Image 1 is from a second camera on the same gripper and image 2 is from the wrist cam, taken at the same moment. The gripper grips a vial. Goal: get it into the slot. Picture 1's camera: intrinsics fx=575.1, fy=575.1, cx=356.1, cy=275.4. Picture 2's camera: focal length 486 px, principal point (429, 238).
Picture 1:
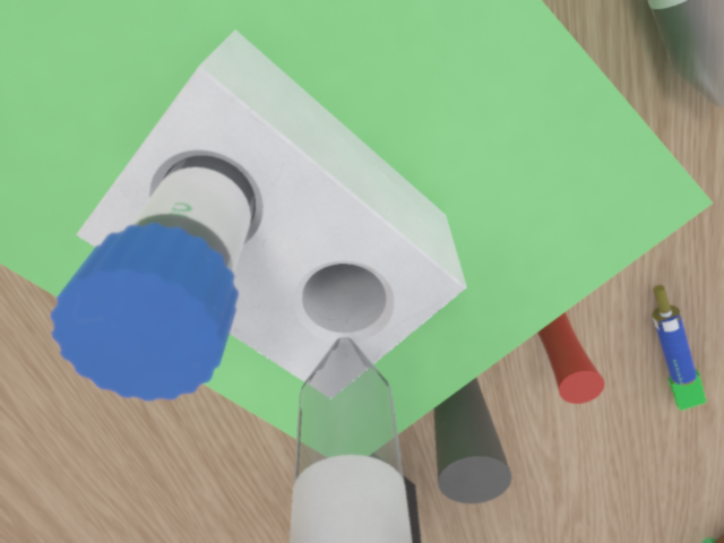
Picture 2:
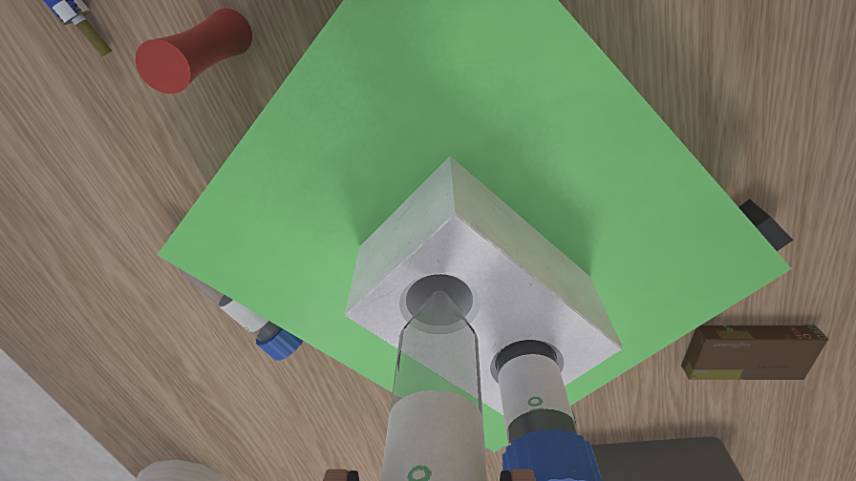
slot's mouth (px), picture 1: (343, 304)
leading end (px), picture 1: (344, 345)
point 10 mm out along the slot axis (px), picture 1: (343, 328)
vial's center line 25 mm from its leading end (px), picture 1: (346, 418)
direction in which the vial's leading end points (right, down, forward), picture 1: [-0.04, -0.54, 0.84]
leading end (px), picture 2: (439, 297)
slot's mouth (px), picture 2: (439, 305)
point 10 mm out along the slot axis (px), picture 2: (440, 326)
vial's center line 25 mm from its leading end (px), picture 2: (437, 359)
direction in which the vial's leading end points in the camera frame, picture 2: [0.04, -0.54, 0.84]
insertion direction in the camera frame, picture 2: [0.00, -0.54, 0.84]
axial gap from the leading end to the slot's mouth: 6 mm
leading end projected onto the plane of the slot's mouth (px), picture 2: (439, 284)
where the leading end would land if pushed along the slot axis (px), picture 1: (344, 329)

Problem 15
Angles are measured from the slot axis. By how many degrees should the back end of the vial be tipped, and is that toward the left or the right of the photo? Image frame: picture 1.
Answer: 2°, toward the left.

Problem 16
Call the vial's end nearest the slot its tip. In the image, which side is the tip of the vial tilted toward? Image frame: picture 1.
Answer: Left

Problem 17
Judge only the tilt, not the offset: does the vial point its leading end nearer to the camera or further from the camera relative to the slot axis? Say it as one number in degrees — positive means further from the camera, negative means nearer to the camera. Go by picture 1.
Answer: 0

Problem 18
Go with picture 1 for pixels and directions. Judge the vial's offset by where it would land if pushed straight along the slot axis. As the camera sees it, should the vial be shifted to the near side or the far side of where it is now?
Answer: the near side

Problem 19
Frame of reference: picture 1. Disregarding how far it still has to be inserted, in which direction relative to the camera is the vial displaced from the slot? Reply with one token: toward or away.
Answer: away
